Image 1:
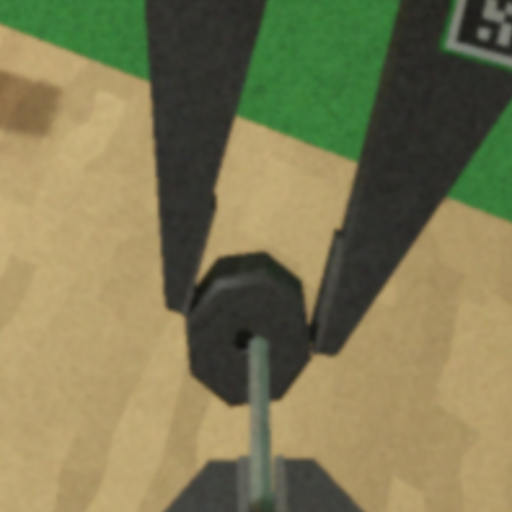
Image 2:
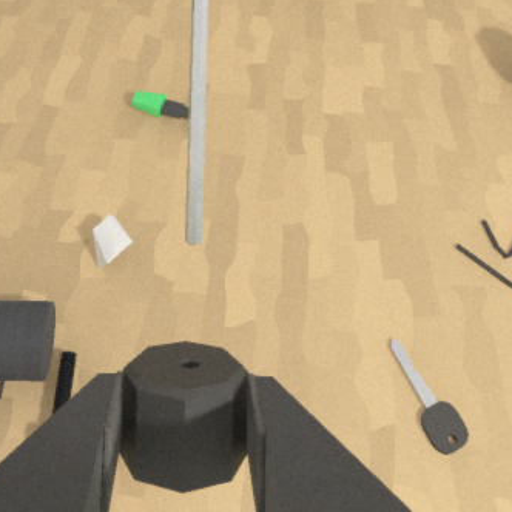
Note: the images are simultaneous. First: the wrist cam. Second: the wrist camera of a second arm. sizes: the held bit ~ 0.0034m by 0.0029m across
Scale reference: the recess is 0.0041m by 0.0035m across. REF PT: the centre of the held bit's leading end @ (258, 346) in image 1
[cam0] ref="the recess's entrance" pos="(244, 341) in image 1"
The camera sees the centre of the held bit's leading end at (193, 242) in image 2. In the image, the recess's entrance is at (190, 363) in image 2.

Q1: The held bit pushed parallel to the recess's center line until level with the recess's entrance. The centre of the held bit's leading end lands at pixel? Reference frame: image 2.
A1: (189, 383)

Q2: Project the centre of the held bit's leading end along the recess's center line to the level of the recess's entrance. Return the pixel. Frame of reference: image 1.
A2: (257, 294)

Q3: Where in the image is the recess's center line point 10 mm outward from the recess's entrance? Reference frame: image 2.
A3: (191, 309)

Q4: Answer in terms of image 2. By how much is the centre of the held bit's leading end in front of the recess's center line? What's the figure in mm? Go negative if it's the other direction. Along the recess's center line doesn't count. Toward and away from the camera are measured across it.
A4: 9

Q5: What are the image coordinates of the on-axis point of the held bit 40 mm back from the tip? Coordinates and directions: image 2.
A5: (199, 33)

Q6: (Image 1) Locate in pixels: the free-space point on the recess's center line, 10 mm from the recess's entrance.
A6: (243, 363)

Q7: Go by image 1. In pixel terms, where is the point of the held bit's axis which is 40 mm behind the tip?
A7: (260, 467)

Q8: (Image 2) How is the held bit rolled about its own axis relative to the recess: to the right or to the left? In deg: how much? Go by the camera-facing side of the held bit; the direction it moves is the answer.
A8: Hard to tell from this view: probably between 6.0 deg right and 38.0 deg right. A closer look or another angle would help.
